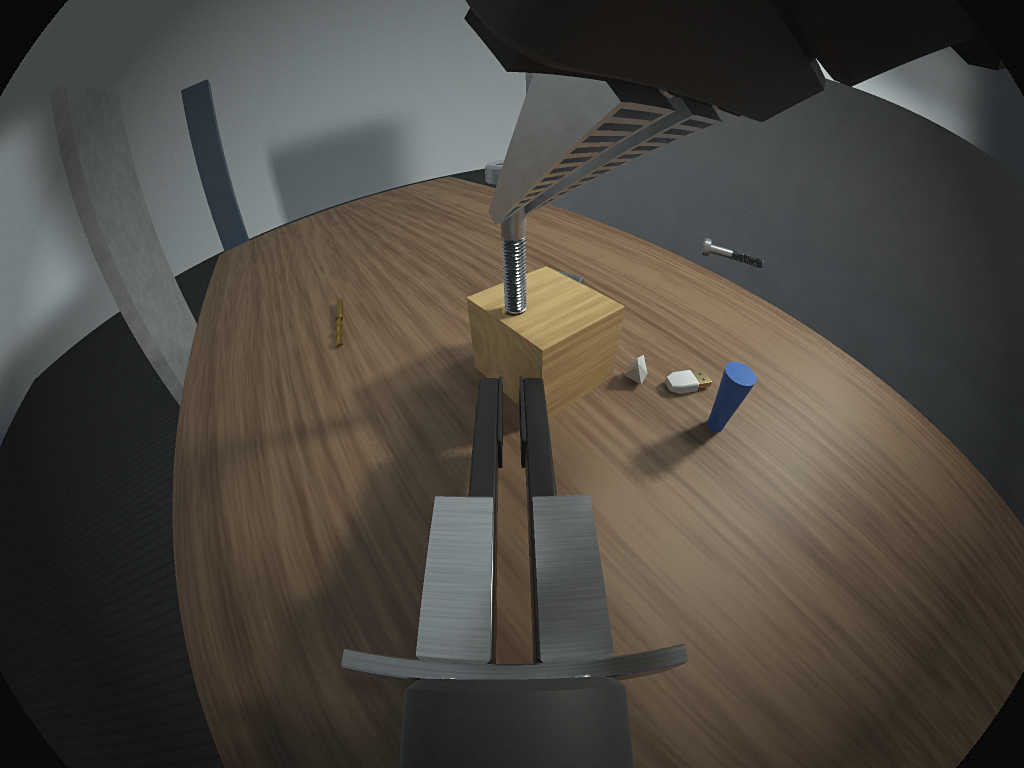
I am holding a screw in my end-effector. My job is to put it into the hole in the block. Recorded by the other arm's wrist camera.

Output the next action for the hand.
Move the screw 1 mm left and 1 mm farther from the camera. Then push it straight in.
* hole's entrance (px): (513, 309)
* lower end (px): (515, 308)
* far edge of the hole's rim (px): (513, 303)
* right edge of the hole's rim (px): (525, 308)
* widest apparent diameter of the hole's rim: 24 px
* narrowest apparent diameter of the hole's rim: 13 px
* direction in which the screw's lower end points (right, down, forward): [0.03, 0.72, 0.69]
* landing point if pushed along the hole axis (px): (515, 310)
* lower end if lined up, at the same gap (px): (513, 307)
